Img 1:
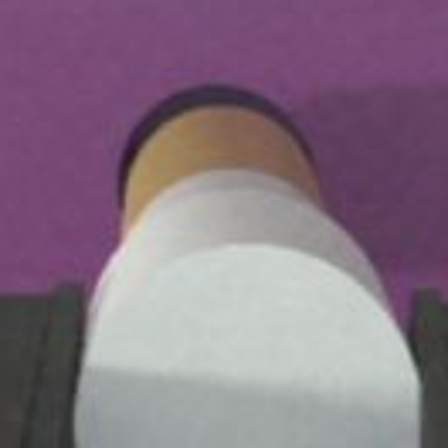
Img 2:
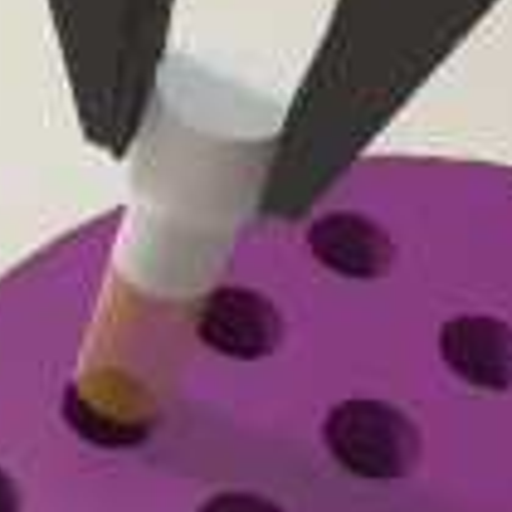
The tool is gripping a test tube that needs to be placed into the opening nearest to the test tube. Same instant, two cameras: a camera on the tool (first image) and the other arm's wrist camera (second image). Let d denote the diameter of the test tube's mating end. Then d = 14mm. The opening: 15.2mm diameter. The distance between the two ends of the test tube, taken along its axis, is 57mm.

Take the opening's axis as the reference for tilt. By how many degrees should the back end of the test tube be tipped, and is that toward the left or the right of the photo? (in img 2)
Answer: 2°, toward the left.
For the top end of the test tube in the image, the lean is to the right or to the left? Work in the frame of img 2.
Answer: right
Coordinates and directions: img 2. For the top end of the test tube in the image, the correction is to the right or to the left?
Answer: left
